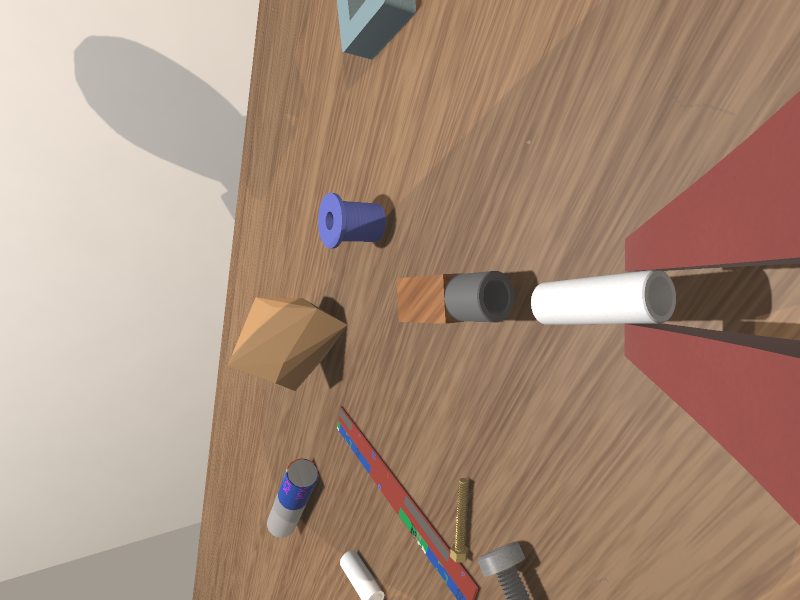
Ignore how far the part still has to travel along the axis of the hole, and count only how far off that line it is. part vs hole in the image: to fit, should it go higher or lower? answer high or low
high
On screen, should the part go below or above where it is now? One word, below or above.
above
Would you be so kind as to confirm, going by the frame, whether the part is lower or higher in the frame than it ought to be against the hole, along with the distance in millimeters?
Lower, 2 mm
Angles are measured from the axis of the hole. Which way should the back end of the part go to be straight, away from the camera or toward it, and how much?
Away from the camera, 5 degrees.
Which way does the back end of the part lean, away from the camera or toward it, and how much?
Toward the camera, 5 degrees.
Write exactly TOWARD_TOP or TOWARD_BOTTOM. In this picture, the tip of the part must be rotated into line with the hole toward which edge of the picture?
TOWARD_TOP
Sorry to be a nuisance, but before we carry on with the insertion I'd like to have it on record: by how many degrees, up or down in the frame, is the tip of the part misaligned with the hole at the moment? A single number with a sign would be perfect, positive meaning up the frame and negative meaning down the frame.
-2°
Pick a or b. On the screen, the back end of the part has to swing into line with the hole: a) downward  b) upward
a
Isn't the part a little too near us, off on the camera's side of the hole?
Yes
